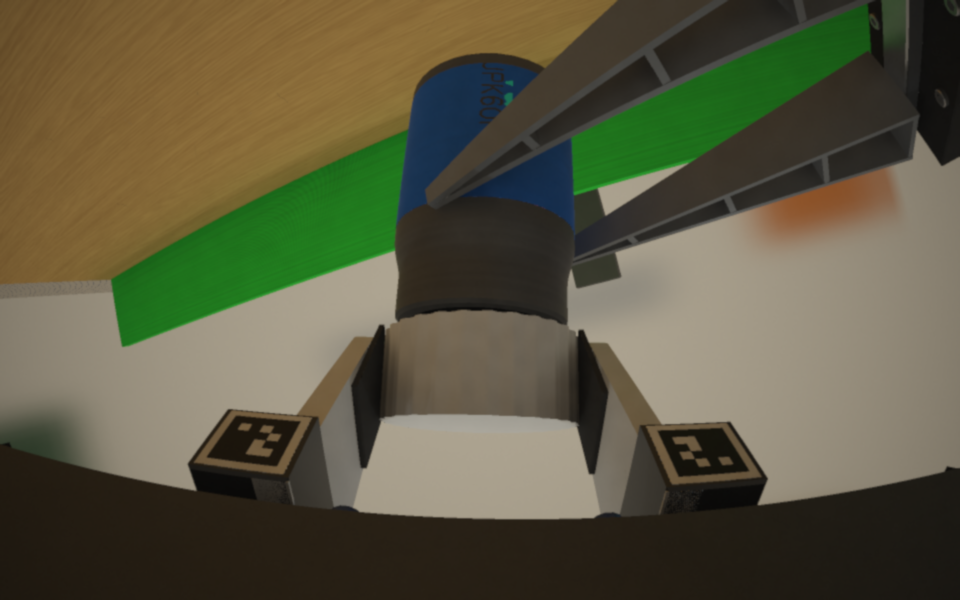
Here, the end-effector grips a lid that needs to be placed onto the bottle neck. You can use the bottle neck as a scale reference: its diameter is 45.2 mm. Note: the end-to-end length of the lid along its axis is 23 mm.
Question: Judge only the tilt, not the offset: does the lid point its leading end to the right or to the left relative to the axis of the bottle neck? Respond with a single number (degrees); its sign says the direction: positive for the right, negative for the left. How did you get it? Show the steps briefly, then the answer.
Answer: Leading end at (481, 339)
20 mm back along its center line: (479, 414)
If it were straight, that would be at (477, 414)
The difference has a component of 1.6 px to the right
At about 3.89 px/mm, that's 1.6 / 3.89 = 0.4 mm
Its rear end leans asin(0.4 / 20) = 1° that way, so its leading end points to the left
So: -1
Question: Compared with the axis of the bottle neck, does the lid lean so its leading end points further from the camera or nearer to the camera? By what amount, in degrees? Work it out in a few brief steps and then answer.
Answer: If it were straight, the lid would be seen about 77° from end-on
It's seen about 75° from end-on
Its rear end leans 77 - 75 = 2° nearer to the camera, so its leading end points further from the camera
So: further, 2°
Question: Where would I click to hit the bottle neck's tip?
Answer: (480, 327)
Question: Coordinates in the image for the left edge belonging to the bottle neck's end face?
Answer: (398, 322)
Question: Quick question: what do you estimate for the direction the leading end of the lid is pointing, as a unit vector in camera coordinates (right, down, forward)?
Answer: [0.03, -0.95, 0.32]
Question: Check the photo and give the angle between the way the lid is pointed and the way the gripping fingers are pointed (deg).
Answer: 50°
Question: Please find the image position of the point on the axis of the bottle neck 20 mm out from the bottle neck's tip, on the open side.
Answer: (477, 403)
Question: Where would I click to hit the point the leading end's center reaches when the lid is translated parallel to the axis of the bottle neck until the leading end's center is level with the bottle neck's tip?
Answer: (481, 329)
